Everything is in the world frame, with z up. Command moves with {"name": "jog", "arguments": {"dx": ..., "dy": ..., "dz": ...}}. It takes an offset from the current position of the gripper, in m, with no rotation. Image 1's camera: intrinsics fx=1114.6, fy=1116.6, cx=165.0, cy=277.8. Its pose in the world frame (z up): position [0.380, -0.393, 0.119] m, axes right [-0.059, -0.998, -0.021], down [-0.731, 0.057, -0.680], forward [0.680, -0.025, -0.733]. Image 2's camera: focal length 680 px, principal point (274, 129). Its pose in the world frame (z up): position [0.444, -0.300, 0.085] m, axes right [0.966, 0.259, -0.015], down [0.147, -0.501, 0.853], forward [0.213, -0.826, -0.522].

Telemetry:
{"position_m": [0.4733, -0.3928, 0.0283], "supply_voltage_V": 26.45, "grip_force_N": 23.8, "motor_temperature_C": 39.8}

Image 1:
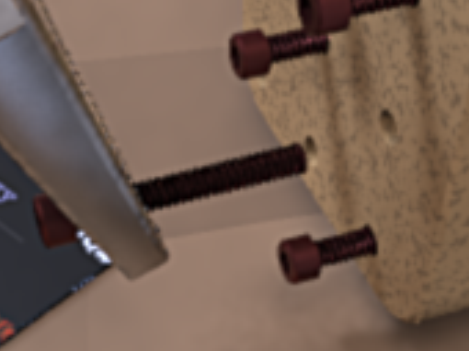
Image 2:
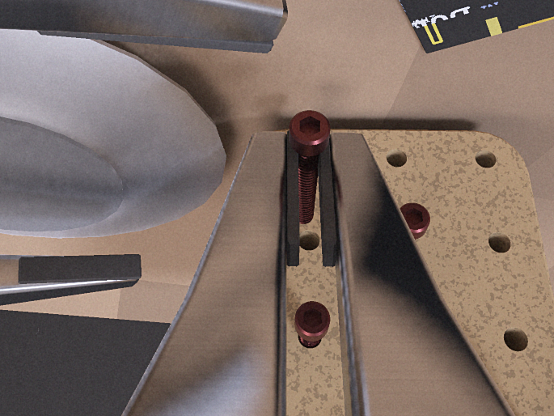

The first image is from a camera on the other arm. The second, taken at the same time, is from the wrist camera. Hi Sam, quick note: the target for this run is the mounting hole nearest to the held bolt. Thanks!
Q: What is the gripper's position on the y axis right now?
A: -0.3928 m
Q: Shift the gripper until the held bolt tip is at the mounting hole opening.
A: {"name": "jog", "arguments": {"dx": 0.0046, "dy": -0.0112, "dz": 0.0001}}
